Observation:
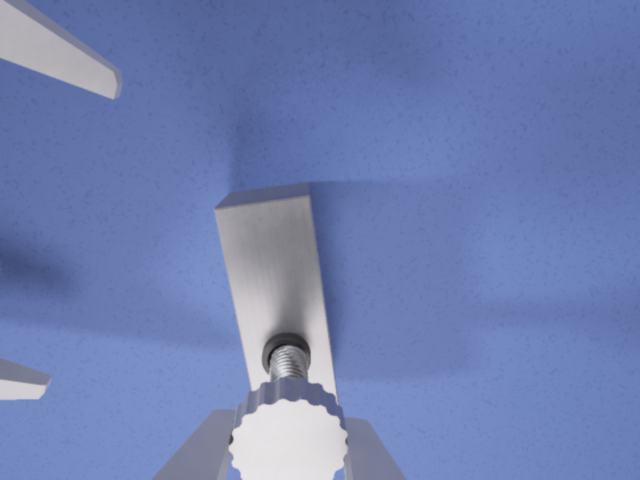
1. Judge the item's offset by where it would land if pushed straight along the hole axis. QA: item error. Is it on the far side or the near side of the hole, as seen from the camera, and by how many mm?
Near side, 1.6 mm
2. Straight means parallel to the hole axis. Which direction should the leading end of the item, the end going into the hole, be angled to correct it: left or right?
right
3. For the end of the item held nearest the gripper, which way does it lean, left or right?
right
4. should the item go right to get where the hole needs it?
no
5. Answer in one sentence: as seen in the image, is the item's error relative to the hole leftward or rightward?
Its error is rightward.
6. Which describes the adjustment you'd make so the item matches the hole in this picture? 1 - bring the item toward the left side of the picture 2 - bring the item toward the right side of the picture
1
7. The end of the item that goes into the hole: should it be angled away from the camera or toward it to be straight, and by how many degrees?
Away from the camera, 2°
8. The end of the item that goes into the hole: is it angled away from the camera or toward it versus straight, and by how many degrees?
Toward the camera, 2°
